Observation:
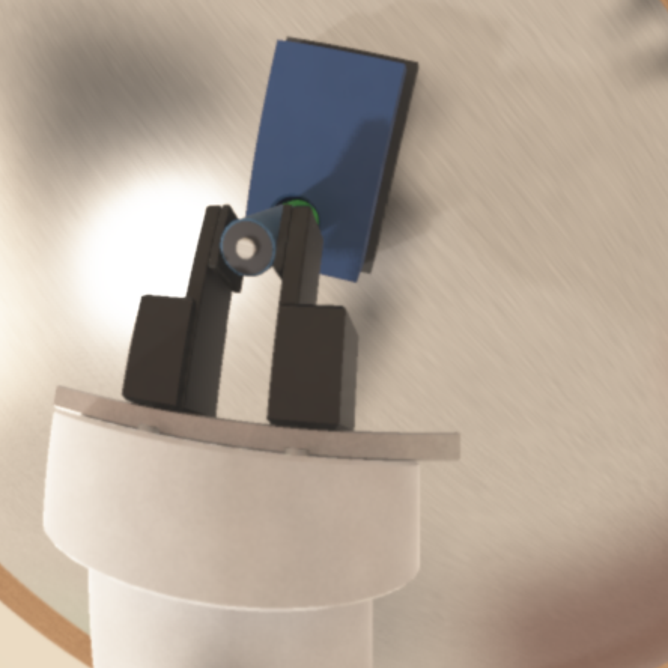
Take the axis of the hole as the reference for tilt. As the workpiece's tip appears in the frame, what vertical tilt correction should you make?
Tip tilted up
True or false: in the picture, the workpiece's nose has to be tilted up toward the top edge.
True
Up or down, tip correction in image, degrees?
Up 6.4°
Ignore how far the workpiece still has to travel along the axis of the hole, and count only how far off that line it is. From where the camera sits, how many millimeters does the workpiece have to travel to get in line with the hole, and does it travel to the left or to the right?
2.1 mm, to the left
